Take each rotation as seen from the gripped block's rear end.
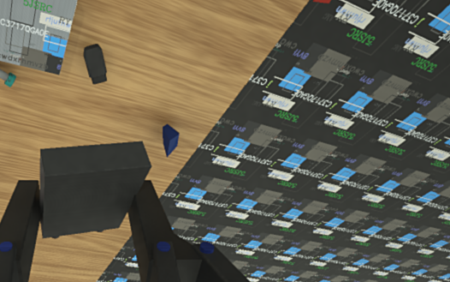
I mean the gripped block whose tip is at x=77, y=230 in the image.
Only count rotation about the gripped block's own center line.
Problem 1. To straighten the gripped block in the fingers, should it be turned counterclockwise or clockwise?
Clockwise
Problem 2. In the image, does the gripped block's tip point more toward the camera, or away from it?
Away
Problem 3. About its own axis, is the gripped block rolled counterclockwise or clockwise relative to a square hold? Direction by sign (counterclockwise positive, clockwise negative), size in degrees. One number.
11
